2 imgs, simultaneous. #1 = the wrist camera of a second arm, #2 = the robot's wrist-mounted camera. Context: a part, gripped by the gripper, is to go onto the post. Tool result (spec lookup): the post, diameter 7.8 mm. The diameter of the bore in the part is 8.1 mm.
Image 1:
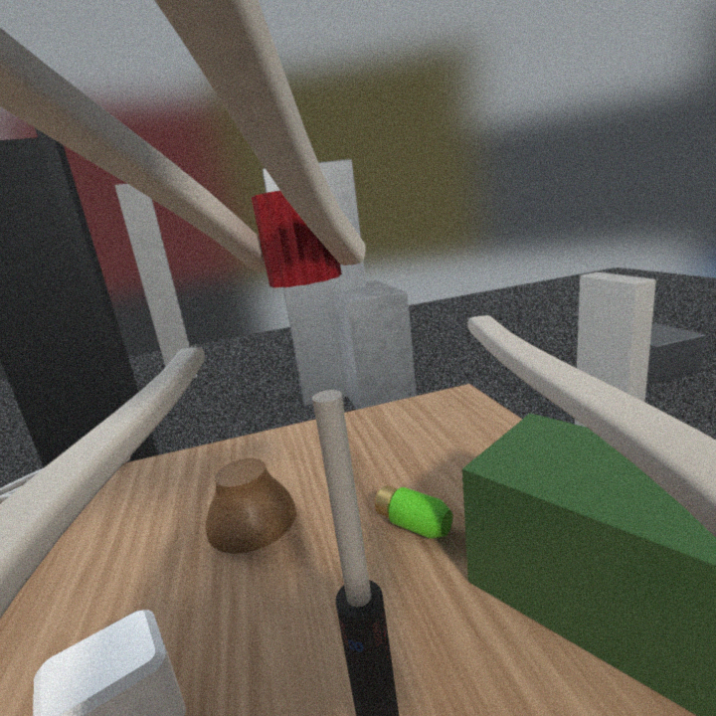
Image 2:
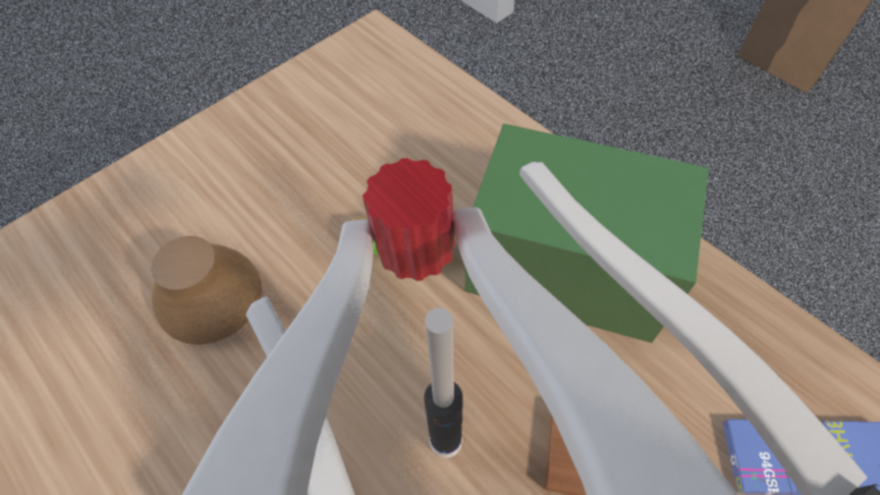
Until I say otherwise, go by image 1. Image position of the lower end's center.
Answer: (306, 280)
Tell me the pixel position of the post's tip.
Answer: (327, 395)
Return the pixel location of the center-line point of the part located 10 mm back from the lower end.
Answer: (298, 240)
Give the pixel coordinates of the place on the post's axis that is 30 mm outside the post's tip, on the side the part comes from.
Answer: (309, 282)
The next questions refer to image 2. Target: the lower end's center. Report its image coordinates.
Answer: (416, 247)
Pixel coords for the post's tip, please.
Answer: (438, 320)
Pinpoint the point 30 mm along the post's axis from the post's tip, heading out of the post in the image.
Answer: (435, 266)
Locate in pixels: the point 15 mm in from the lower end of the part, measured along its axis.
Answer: (410, 210)
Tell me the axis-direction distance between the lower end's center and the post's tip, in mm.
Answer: 29.7
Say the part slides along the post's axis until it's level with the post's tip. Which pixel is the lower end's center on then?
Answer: (422, 302)
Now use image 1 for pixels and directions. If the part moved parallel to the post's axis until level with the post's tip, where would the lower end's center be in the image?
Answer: (323, 386)
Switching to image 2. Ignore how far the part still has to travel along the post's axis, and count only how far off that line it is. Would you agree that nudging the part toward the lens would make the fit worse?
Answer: No
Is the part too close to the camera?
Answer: No.
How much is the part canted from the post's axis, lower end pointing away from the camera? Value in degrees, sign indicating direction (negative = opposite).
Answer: 0
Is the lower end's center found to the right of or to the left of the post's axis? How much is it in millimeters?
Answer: 4.3 mm left
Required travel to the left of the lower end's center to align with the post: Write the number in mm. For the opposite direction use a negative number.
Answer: -4.3
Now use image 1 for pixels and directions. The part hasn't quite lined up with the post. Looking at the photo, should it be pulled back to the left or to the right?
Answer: It should be pulled back to the right.
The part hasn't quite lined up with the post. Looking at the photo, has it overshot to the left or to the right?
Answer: It has overshot to the left.
